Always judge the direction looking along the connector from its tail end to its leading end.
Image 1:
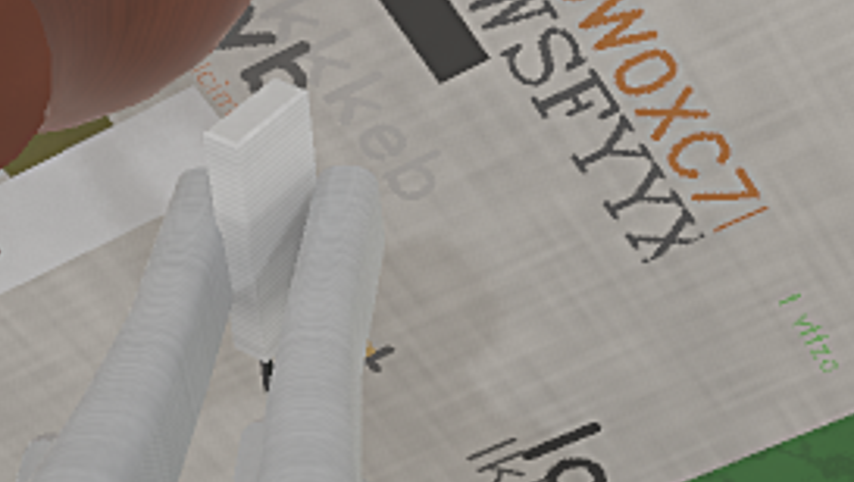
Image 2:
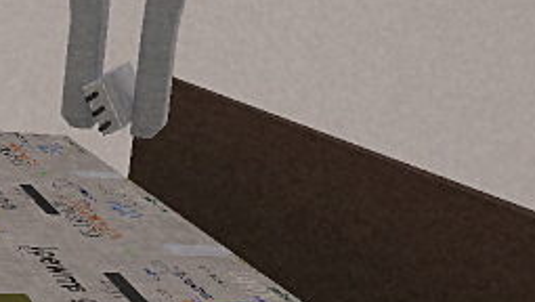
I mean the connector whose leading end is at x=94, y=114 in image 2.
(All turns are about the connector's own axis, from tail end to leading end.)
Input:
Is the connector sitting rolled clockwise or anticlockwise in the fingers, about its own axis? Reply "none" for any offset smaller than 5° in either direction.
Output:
Clockwise
